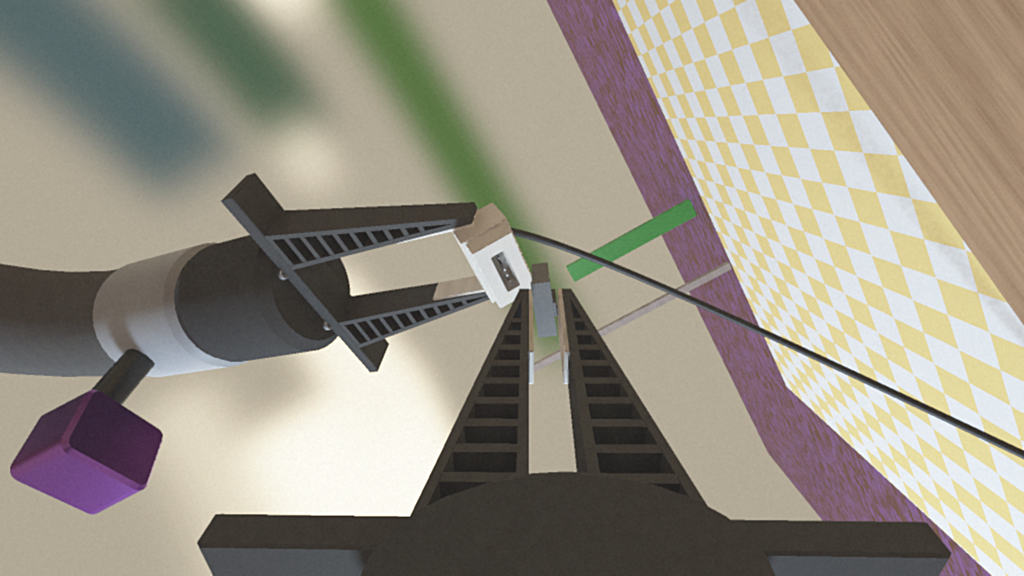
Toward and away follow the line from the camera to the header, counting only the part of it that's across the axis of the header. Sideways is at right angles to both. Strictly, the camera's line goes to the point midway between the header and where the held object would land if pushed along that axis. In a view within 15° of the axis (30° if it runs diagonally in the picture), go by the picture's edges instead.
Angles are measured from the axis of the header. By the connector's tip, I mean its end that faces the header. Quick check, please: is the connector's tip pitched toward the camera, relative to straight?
No

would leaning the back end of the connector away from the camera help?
yes

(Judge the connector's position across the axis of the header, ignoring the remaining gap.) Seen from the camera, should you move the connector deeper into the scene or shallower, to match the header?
Deeper

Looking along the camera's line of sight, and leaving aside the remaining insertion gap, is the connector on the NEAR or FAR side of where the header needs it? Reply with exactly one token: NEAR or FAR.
NEAR

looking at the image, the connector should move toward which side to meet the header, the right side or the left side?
the left side

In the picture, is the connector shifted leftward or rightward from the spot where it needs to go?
It's shifted rightward.

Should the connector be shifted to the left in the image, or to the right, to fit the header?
It should be shifted to the left.

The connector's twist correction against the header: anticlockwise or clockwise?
The twist correction is anticlockwise.

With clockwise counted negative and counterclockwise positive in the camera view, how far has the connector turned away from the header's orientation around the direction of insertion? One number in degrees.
-14°

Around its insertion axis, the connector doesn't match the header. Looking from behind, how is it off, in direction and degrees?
Clockwise by 14°

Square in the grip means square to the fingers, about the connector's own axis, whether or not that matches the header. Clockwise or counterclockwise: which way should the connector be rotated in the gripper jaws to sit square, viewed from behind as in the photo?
Clockwise

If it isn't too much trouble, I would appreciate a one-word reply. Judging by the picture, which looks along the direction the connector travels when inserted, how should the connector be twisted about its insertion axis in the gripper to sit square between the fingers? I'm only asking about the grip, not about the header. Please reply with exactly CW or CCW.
CW

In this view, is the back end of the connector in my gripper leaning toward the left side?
Yes

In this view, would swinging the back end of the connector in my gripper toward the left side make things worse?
Yes
